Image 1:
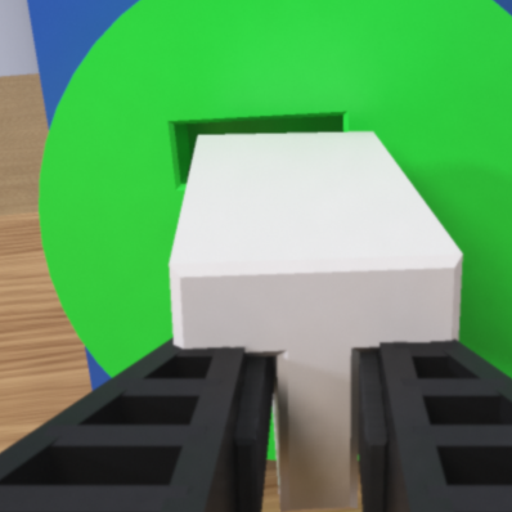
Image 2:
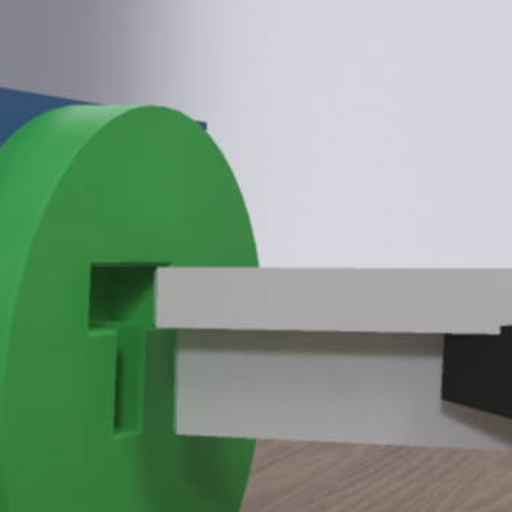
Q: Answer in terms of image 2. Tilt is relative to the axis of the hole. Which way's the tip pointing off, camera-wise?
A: Toward the camera.
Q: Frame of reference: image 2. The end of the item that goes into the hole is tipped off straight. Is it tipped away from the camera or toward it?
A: toward
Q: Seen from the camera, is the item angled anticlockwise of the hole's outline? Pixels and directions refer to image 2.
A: No
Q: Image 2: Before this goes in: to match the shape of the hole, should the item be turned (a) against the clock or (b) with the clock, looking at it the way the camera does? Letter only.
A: a
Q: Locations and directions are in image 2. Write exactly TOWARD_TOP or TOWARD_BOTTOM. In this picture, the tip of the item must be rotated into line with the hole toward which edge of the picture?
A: TOWARD_TOP
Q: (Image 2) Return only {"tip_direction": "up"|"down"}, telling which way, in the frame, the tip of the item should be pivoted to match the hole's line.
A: {"tip_direction": "up"}
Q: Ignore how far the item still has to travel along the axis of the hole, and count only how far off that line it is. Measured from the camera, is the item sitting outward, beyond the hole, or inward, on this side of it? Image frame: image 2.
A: Outward
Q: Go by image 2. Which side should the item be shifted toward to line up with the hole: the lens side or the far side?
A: the lens side
